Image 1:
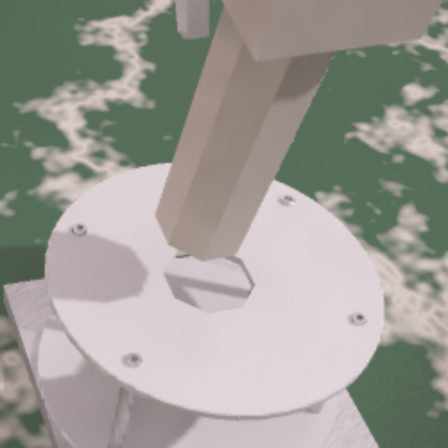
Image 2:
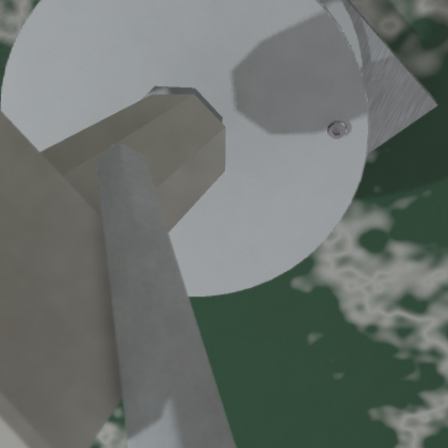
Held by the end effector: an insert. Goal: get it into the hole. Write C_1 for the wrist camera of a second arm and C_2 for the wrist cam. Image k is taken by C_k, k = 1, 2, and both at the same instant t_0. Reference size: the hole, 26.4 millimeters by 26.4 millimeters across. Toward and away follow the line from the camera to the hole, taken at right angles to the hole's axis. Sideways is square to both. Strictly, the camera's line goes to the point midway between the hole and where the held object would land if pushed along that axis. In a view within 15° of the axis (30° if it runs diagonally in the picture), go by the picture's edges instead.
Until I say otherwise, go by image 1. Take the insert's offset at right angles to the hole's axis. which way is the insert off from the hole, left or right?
left
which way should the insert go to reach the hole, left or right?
right
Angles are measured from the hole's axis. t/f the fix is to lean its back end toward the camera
false
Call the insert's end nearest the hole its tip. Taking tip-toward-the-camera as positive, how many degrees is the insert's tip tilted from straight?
-7.2 degrees
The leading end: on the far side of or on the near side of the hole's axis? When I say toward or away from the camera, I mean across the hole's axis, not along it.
near side
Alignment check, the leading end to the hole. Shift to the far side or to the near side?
far side
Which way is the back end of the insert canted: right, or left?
It's canted right.
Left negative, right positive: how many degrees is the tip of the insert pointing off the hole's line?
-5.4°
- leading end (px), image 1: (202, 221)
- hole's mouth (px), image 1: (209, 278)
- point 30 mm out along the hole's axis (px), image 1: (231, 201)
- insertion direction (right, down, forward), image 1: [-0.12, 0.56, 0.82]
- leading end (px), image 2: (174, 146)
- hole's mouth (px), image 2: (173, 133)
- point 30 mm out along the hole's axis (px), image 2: (148, 175)
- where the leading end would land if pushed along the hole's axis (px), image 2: (192, 115)
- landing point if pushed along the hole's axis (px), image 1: (186, 283)
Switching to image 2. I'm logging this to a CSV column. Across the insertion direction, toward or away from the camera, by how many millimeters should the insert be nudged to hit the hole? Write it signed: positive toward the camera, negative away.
-7.3
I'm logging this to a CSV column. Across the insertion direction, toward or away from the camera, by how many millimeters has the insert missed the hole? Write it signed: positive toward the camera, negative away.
7.3
